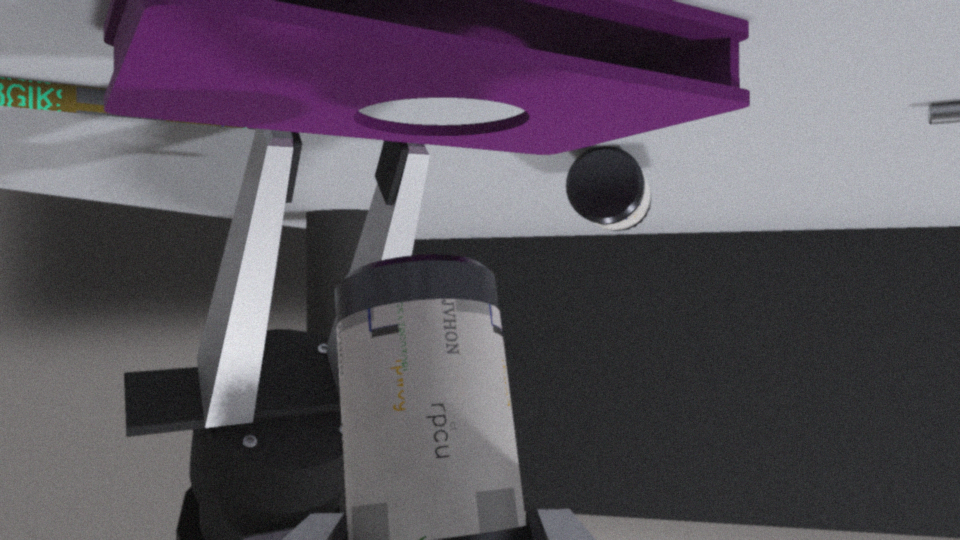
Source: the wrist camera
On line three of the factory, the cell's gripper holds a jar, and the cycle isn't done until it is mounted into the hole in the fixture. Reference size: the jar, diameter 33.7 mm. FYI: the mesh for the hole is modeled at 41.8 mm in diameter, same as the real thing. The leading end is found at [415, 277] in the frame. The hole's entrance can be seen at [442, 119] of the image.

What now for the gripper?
Swing the jar's rear end 5° left and 17° away from the camera, pivoting on its leading end. Move the jar 6.4 mm right and 18.3 mm away from the camera. Then slide it straight in.
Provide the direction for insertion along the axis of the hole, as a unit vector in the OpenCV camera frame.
[-0.01, -1.00, 0.01]
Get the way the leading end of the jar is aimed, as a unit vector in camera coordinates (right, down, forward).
[-0.11, -0.95, 0.30]
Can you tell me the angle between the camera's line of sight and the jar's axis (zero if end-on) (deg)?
73°
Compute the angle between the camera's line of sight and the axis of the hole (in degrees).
78°
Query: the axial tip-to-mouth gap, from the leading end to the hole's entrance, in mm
37.7 mm
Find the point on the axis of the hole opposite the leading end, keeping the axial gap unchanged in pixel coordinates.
[443, 277]
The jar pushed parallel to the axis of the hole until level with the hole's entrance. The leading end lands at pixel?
[413, 100]
